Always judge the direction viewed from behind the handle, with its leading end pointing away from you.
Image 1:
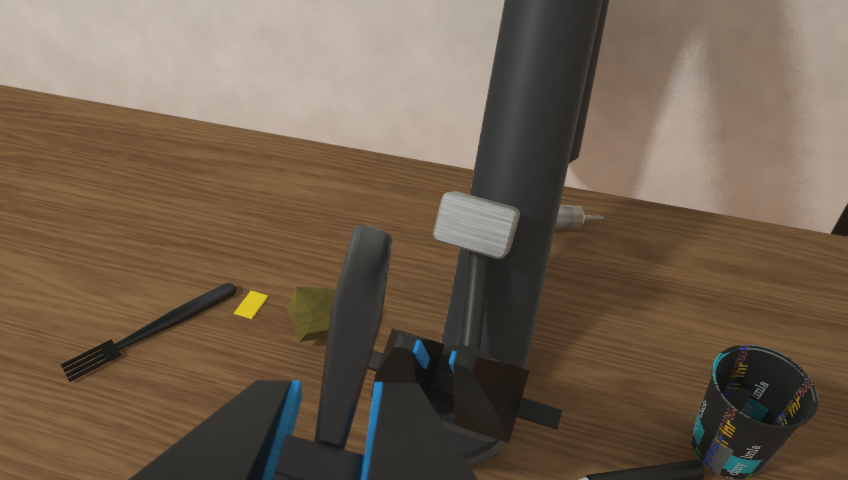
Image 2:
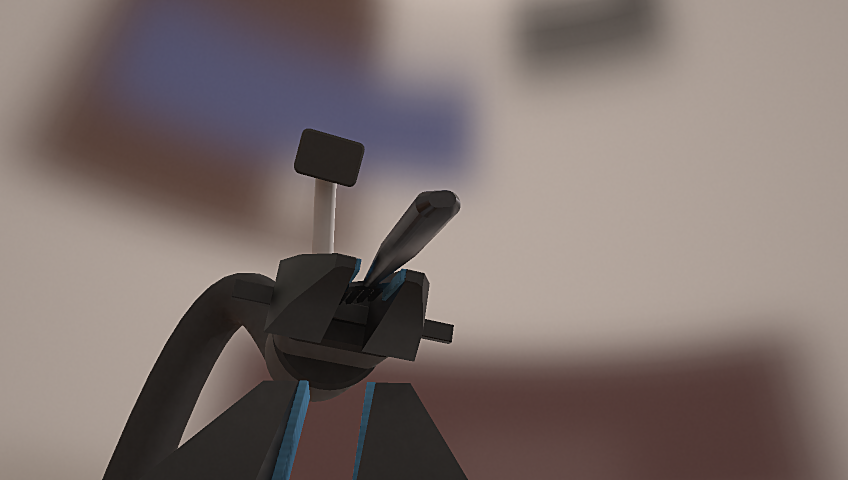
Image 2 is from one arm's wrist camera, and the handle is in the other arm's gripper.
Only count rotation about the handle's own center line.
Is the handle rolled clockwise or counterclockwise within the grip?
Clockwise
